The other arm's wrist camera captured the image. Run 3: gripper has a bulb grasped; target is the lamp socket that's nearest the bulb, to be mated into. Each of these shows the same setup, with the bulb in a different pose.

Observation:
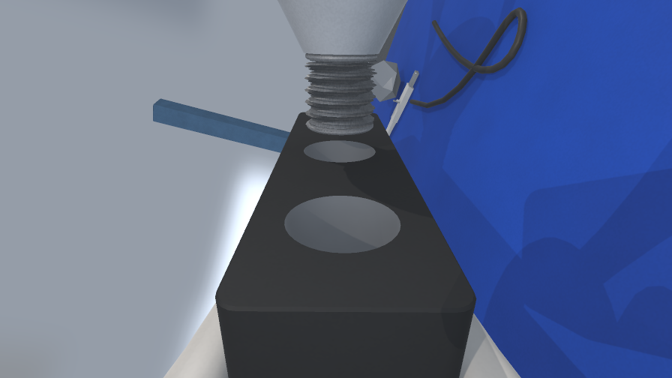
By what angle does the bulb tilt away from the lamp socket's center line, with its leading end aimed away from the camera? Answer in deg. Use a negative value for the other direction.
0.0

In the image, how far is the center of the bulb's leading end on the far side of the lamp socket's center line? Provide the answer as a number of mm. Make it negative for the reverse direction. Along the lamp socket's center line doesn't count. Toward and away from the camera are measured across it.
0.0

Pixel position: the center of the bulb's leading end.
(339, 126)

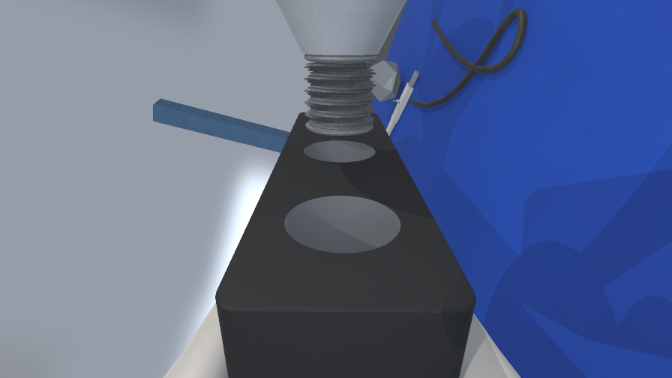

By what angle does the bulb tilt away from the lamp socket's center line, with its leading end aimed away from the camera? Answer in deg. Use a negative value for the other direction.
-0.1

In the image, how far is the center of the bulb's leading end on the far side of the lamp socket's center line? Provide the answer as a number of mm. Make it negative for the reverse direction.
-0.5

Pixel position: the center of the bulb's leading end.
(339, 127)

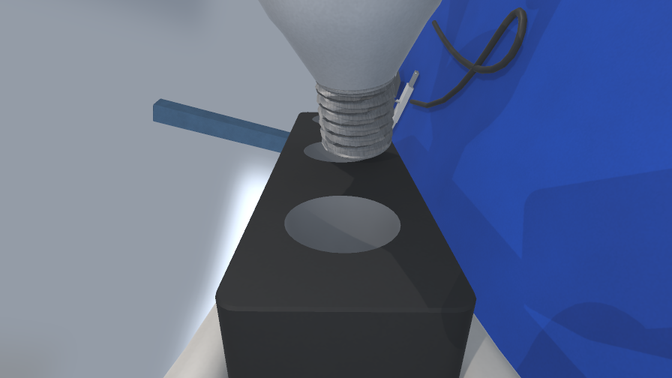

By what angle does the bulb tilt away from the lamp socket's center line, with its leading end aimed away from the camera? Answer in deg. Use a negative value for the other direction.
18.6

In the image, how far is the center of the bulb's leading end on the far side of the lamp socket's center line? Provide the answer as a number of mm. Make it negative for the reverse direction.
-6.3

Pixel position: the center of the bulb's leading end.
(357, 140)

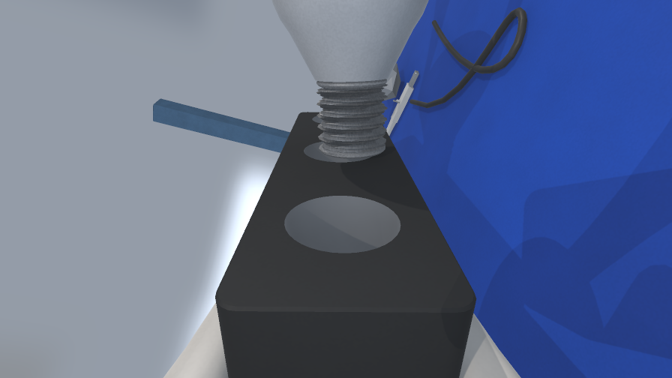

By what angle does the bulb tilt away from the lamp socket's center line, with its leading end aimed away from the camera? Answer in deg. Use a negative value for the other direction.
-1.8

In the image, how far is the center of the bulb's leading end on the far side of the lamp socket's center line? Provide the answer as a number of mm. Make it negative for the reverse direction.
-1.1

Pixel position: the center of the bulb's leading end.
(352, 149)

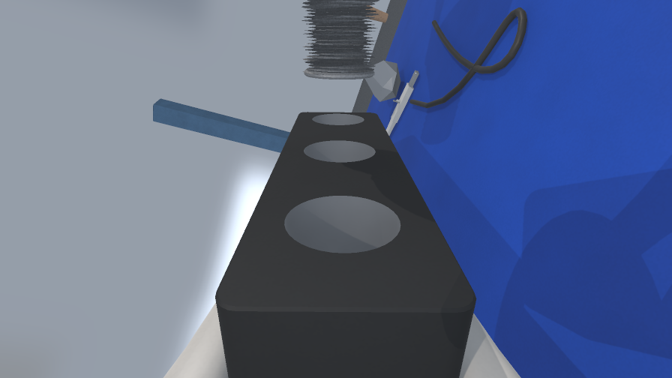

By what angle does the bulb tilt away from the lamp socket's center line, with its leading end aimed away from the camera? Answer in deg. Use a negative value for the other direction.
0.2

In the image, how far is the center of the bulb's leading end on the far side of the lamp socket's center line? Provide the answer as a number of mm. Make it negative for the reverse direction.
0.5

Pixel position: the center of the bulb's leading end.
(339, 75)

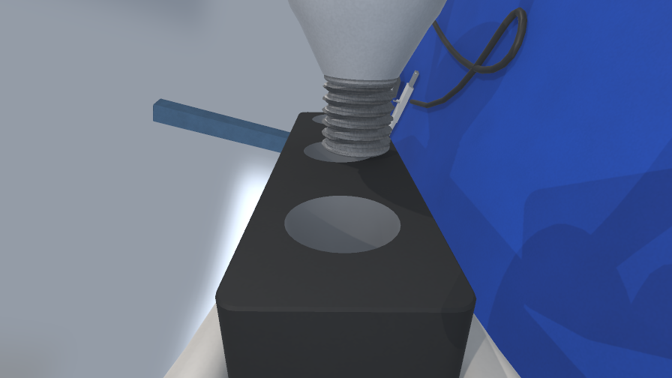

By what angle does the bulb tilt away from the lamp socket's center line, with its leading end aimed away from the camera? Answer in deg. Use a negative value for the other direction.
1.7

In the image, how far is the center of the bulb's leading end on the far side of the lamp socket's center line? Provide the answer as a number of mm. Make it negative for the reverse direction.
-3.2

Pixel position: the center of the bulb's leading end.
(355, 146)

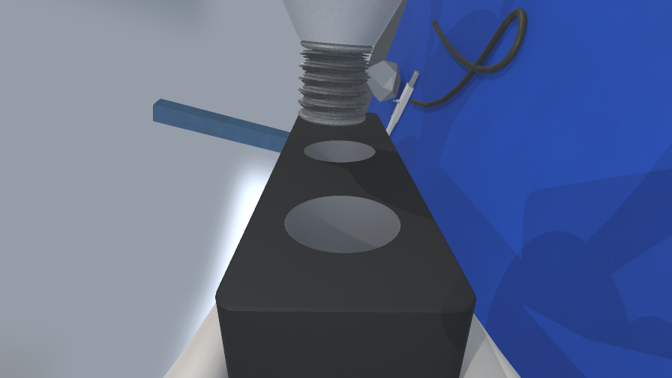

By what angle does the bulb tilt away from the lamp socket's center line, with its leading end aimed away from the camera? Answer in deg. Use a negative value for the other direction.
1.0

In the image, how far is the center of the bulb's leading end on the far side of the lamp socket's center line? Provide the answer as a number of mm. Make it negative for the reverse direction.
0.6

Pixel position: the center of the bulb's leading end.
(331, 117)
